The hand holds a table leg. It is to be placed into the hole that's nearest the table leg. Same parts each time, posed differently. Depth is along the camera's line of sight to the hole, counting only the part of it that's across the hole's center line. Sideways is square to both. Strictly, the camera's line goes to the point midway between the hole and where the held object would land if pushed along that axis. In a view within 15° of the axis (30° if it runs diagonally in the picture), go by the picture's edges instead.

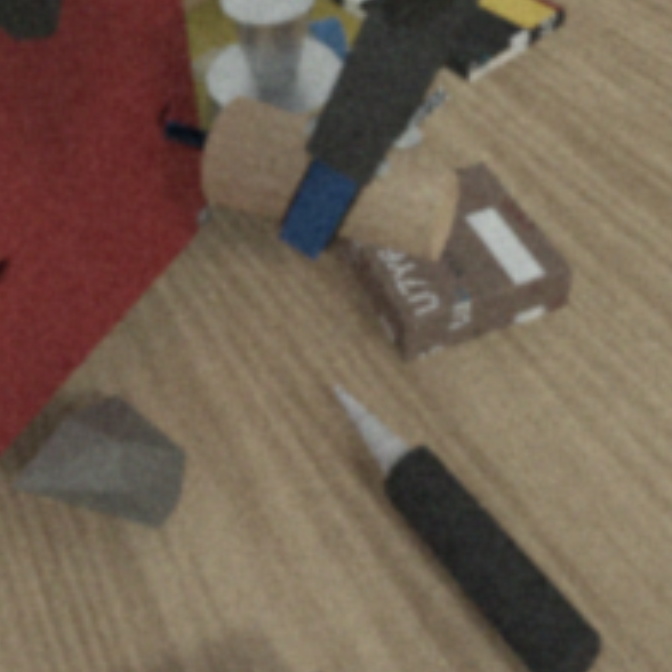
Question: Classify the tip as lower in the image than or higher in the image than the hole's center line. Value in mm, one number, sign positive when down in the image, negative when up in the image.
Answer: 3
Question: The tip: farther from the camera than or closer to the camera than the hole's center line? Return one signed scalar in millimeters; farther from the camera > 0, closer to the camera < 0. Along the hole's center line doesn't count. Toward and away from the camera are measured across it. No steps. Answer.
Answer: 2
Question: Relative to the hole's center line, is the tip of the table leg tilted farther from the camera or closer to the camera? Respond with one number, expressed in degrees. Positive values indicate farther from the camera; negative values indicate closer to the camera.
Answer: -5
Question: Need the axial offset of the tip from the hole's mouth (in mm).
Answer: 1 mm

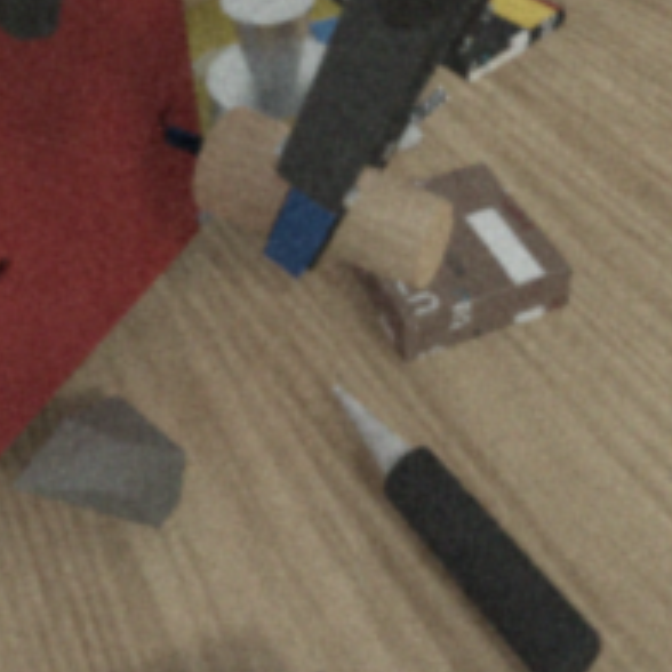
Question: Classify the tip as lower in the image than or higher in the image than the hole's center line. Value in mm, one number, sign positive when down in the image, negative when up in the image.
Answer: 4
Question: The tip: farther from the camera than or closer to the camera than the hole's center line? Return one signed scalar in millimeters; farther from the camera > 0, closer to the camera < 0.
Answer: 3
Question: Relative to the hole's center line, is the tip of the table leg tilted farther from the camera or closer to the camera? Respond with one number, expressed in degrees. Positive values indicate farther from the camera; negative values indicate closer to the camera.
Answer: -2
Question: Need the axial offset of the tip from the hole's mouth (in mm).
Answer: 1 mm

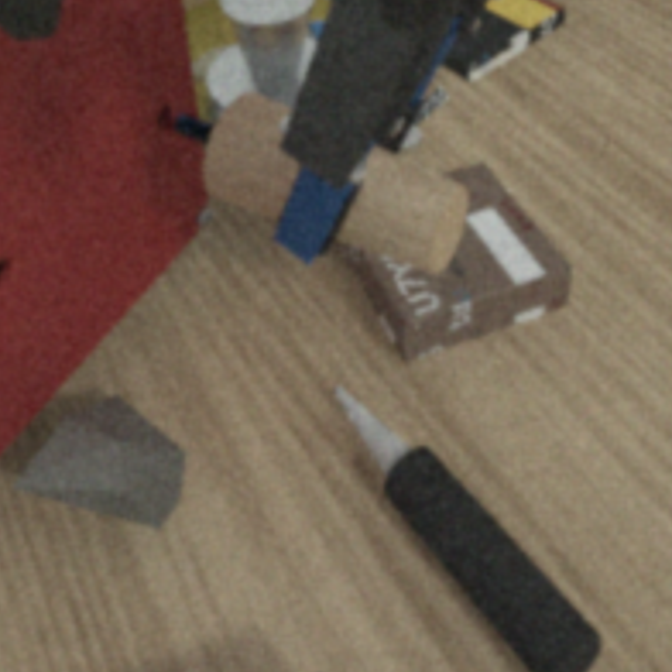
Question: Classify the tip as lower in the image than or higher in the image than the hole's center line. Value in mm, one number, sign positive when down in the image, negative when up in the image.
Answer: 0
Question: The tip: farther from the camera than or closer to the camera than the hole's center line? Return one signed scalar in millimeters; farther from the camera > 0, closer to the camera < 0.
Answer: 0
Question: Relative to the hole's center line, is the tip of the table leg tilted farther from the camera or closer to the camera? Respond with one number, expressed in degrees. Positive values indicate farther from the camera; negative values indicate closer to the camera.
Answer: 0
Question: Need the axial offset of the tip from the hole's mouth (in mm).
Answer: 5 mm

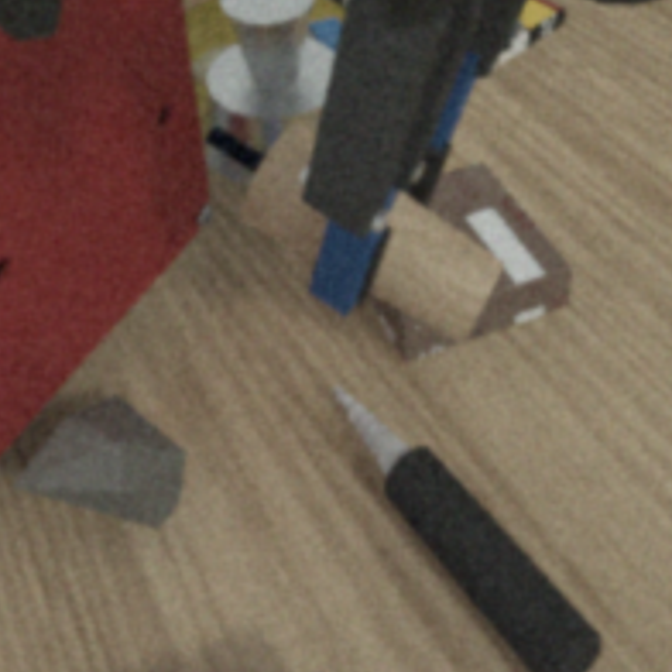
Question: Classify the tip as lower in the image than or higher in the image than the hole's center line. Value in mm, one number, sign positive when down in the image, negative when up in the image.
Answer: 0
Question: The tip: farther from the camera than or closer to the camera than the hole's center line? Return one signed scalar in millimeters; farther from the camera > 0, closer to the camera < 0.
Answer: -2
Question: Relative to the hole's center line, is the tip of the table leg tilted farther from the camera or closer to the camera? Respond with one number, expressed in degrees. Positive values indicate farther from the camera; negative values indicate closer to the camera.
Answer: -13
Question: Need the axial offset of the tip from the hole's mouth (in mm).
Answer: 17 mm

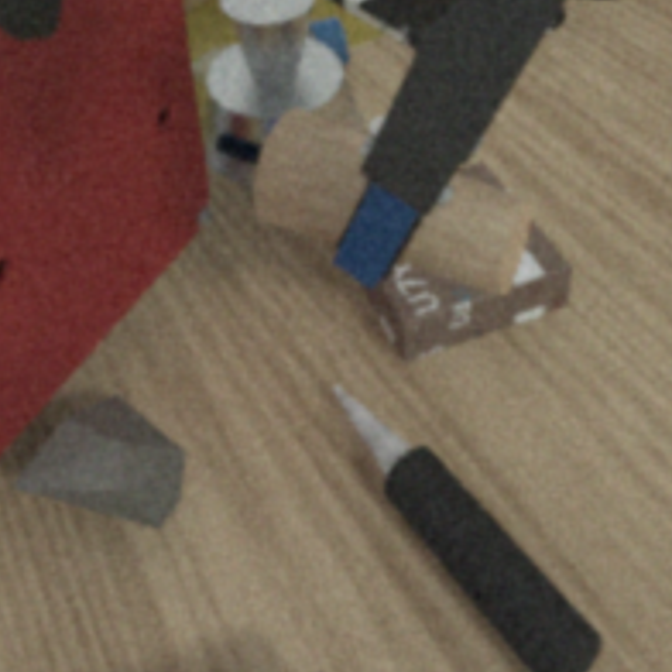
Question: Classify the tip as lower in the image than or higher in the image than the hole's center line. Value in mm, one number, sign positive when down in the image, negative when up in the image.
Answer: 1
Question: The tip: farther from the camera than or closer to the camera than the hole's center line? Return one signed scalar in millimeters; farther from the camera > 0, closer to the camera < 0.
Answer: -2
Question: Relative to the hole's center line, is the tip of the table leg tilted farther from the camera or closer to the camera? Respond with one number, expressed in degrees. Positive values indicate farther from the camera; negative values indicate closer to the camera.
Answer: -2
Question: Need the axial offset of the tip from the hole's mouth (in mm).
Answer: 20 mm

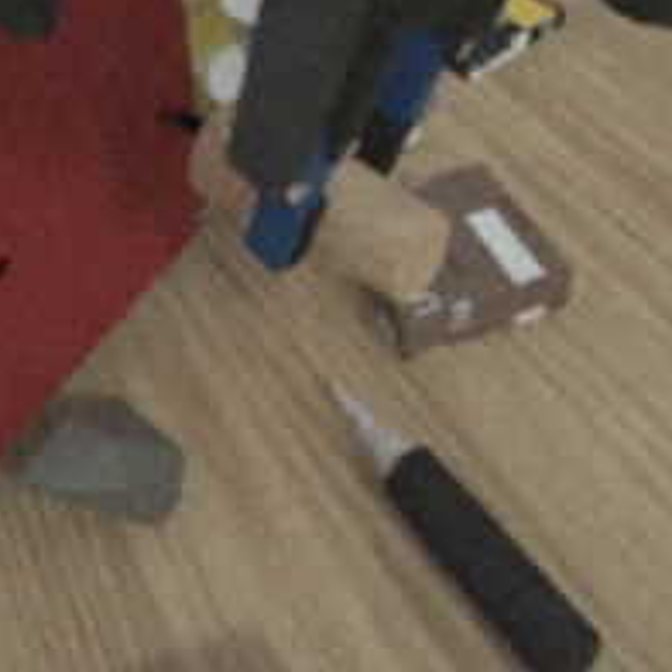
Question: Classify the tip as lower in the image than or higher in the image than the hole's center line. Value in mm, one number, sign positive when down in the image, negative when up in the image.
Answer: -2
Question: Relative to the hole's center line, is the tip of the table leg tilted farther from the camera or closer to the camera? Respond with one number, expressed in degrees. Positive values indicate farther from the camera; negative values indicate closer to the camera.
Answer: 6
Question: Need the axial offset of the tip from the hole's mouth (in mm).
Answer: 4 mm

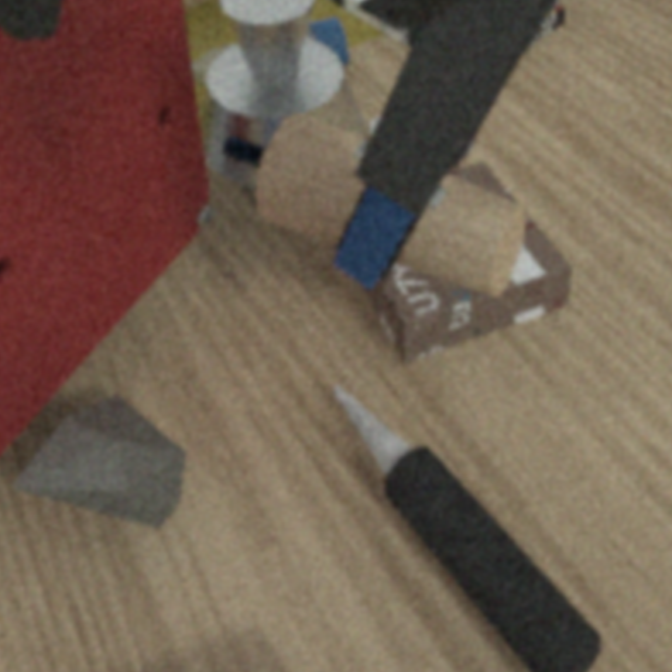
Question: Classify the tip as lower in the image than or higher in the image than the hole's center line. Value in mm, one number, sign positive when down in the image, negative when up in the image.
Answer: 1
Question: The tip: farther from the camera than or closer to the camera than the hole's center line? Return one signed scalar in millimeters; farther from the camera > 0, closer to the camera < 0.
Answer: 7
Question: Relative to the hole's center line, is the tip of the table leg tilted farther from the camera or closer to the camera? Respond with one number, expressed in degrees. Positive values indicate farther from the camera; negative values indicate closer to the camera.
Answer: 1
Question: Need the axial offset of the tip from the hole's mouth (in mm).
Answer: 17 mm

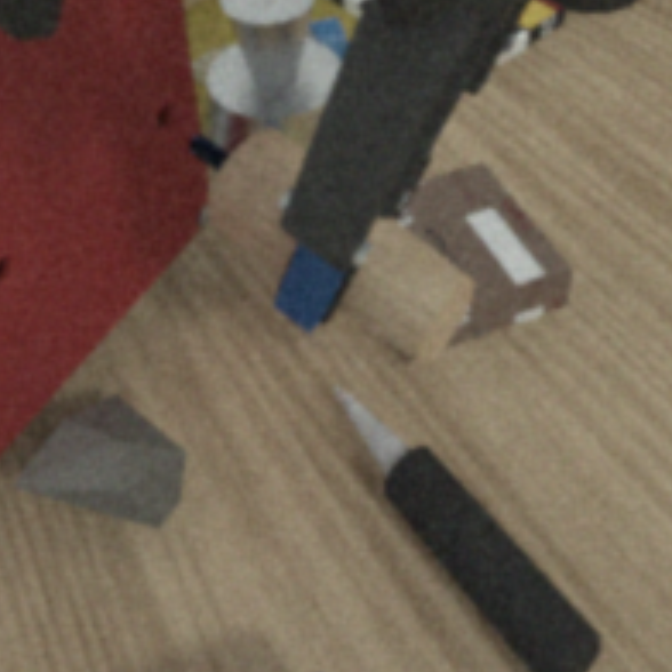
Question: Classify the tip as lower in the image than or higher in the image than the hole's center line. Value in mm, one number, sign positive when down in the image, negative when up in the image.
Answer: 3
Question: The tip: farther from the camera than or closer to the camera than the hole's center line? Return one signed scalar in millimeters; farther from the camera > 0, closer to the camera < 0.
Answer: -2
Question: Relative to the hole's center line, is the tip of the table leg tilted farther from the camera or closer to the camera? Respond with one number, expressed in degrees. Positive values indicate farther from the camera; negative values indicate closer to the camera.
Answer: 1
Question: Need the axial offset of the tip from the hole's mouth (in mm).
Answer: 13 mm
